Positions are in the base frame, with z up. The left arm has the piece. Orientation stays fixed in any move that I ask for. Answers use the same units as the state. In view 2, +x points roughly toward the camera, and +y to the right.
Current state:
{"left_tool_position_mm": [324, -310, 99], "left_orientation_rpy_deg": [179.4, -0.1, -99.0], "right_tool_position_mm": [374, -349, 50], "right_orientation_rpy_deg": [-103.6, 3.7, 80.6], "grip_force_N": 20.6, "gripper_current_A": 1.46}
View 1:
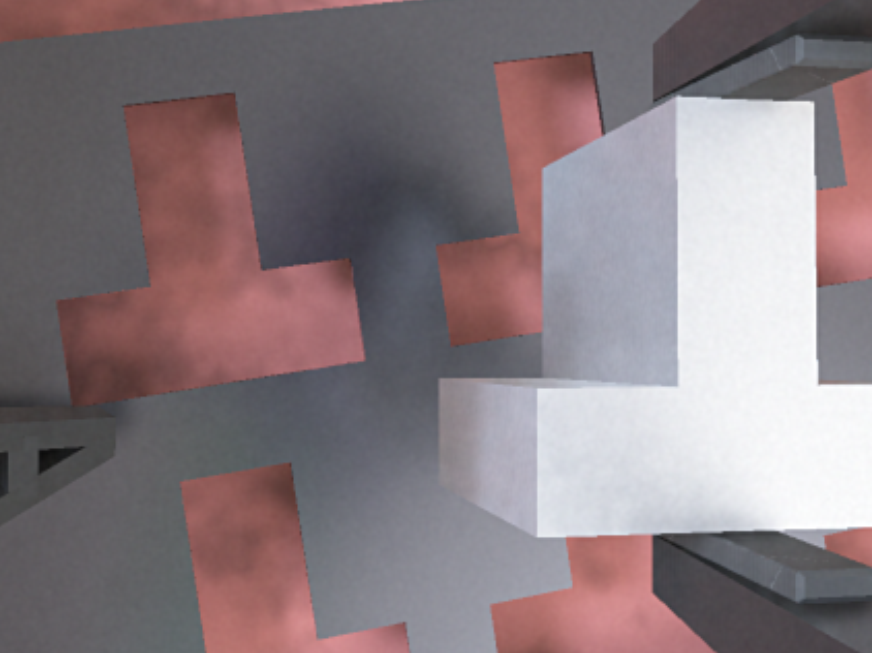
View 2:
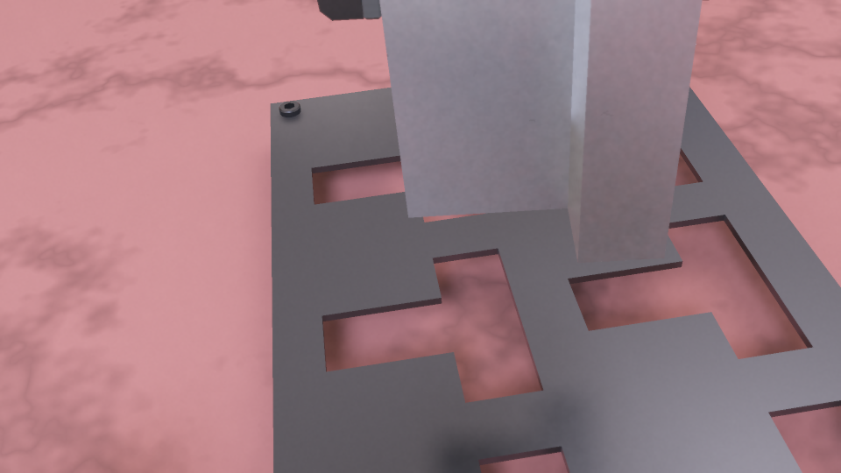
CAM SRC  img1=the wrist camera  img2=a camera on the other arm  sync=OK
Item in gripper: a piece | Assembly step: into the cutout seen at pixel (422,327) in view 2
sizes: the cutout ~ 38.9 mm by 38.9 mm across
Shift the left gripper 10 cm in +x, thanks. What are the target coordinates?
[424, -310, 99]
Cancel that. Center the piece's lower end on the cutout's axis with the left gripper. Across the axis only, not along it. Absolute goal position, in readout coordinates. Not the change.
[316, -328, 99]
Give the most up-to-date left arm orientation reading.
[179.4, -0.1, -99.0]
